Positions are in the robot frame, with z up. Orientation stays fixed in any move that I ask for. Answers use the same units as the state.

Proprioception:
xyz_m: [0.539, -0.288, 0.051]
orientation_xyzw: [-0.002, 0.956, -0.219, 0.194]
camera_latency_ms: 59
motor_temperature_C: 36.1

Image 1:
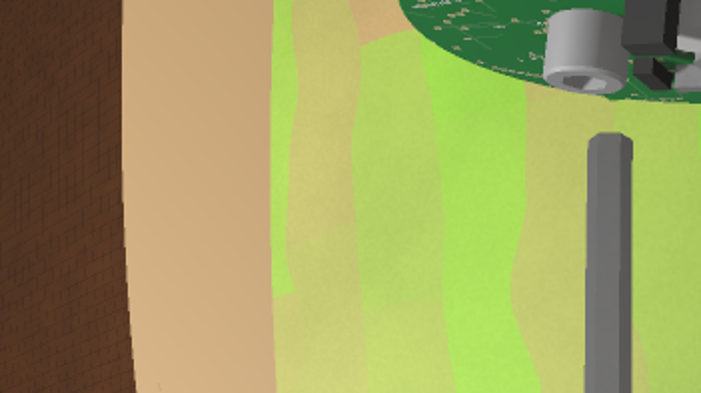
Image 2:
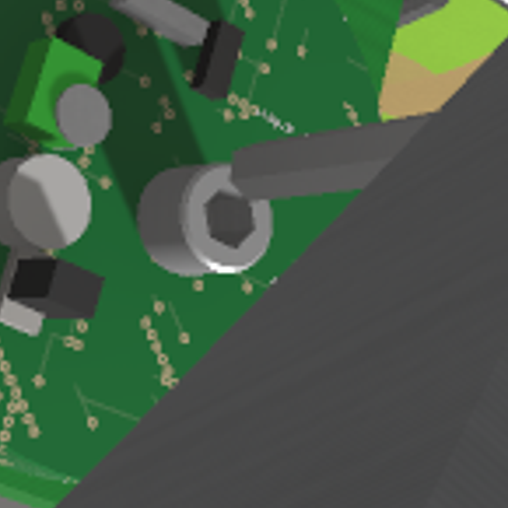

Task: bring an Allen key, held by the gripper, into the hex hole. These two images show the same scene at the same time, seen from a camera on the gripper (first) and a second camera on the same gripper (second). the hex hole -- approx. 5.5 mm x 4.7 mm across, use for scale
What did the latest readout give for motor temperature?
36.1 C
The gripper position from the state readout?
[0.539, -0.288, 0.051]
